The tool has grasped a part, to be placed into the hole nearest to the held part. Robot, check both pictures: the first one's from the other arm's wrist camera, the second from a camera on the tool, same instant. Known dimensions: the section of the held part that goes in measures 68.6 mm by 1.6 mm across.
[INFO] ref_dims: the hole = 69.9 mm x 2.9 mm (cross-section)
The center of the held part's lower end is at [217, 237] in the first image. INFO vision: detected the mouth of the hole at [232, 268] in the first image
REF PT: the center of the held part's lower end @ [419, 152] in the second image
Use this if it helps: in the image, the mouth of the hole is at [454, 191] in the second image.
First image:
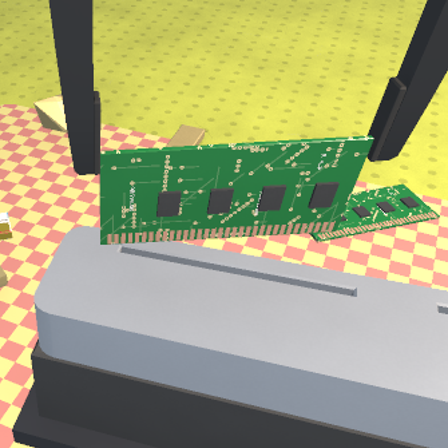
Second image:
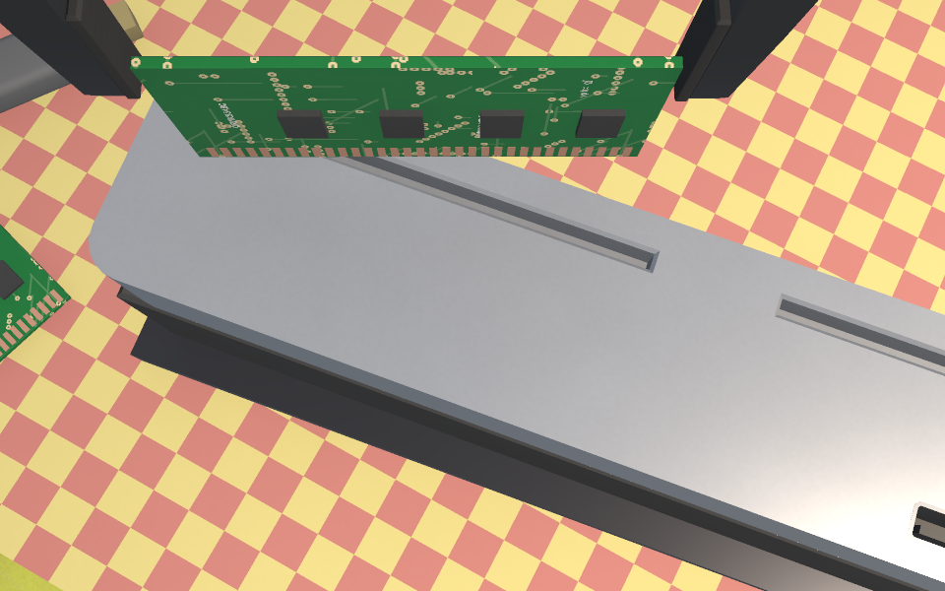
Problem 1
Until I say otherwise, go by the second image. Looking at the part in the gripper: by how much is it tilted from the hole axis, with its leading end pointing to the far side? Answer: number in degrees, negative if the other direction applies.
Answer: 1
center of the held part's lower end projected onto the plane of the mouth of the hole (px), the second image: [421, 176]
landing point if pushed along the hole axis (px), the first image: [211, 263]
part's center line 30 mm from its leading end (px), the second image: [407, 61]
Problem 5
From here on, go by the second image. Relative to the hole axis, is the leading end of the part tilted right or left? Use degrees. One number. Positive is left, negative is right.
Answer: -1
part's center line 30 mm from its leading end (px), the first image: [236, 144]
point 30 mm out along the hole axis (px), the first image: [252, 183]
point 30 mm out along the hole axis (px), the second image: [455, 113]
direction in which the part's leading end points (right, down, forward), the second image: [-0.01, 0.21, 0.98]
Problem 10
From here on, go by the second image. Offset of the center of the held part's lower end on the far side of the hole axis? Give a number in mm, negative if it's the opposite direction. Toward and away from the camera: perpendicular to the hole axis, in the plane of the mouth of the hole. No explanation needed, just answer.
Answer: 2.8
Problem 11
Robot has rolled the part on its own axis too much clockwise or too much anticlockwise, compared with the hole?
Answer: anticlockwise
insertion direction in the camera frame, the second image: [-0.02, 0.23, 0.97]
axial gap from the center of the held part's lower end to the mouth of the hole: 10.5 mm
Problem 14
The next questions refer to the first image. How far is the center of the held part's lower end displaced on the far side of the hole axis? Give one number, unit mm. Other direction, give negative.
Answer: 0.5
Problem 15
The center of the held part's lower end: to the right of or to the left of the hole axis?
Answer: left
